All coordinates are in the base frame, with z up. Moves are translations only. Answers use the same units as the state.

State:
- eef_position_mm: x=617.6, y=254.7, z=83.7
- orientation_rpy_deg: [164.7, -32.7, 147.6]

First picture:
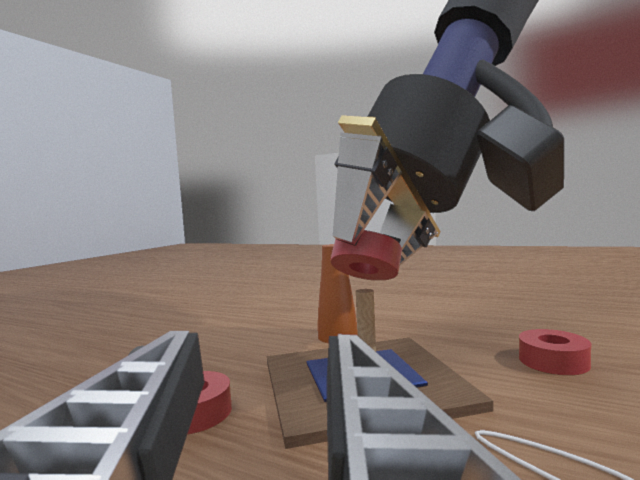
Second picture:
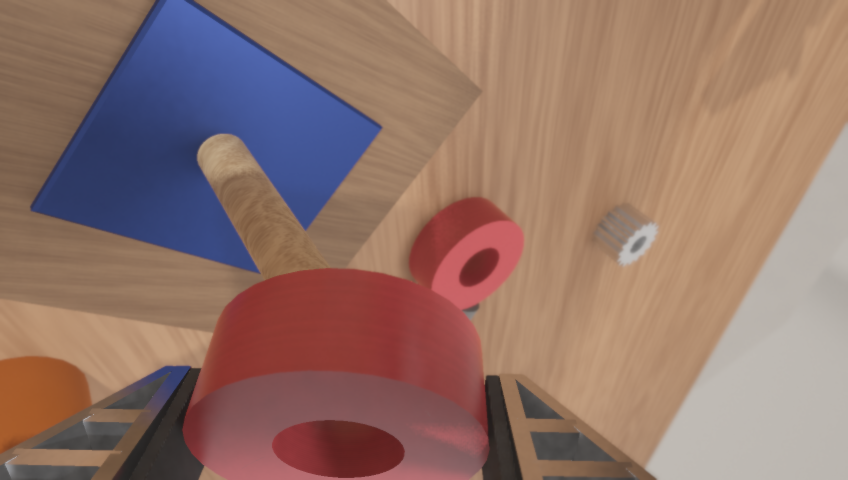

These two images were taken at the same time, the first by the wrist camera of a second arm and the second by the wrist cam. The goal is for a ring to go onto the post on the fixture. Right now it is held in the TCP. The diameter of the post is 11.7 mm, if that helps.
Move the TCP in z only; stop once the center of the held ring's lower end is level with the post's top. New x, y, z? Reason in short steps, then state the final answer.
Now at x=617.6, y=254.7, z=83.7
Move by x=0.0, y=0.0, z=-14.7
x: 617.6 + 0.0 = 617.6
y: 254.7 + 0.0 = 254.7
z: 83.7 - 14.7 = 69.0
Answer: x=617.6, y=254.7, z=69.0
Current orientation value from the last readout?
[164.7, -32.7, 147.6]
